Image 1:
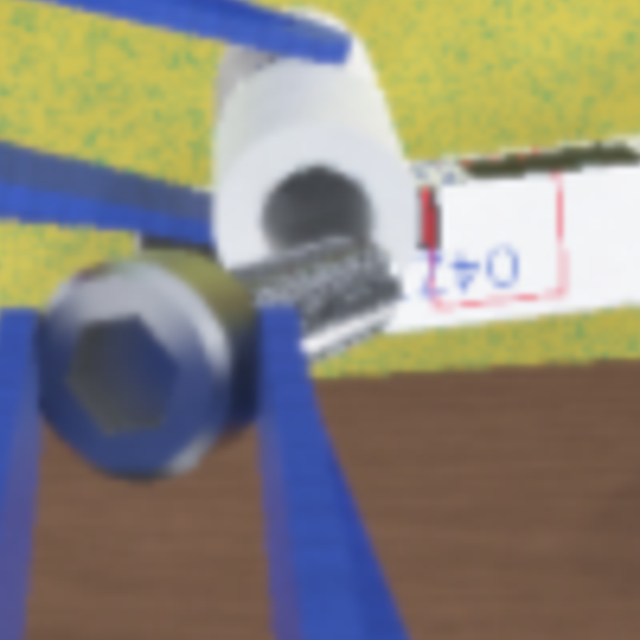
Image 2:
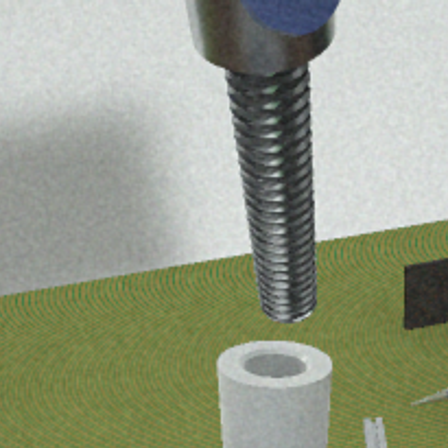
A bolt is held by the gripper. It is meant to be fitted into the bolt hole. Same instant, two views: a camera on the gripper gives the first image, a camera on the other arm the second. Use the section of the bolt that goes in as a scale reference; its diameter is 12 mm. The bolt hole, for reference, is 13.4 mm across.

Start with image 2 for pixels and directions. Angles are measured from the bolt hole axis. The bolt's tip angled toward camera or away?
away
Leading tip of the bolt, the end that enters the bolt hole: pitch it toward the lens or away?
Toward the lens
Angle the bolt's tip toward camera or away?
toward
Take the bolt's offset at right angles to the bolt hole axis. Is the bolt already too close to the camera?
No
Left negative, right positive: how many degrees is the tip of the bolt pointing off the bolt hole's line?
5°
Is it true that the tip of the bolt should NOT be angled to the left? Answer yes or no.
no
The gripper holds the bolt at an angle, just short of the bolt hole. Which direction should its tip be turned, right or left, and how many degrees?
Left, 5 degrees
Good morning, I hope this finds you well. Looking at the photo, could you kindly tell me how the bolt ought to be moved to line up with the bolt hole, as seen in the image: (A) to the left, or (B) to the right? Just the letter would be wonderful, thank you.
A
